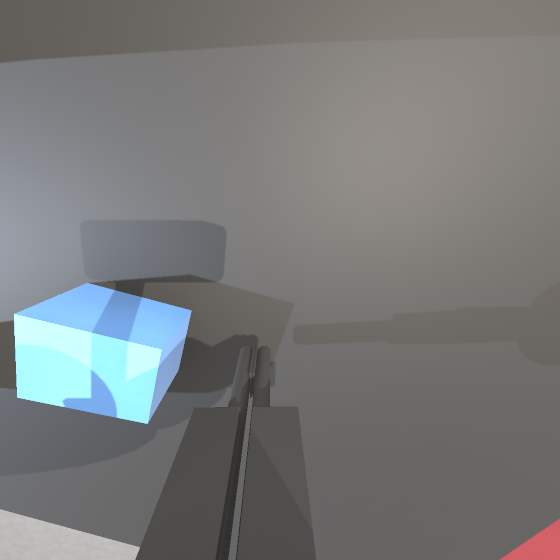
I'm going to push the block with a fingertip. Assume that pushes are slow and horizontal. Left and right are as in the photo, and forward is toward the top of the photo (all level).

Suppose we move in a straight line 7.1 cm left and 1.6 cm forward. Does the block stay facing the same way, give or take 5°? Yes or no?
No

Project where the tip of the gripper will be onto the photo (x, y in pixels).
(125, 334)

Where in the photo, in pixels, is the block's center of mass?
(115, 348)

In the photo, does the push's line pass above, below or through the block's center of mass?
Above it

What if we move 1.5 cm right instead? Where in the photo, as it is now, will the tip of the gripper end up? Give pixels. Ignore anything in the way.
(280, 355)

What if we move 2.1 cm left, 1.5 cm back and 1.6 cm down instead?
(226, 360)

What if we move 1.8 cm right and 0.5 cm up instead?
(286, 360)

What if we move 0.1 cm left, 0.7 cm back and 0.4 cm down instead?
(254, 362)

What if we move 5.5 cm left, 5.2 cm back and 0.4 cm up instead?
(169, 432)

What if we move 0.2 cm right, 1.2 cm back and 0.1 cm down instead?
(259, 371)
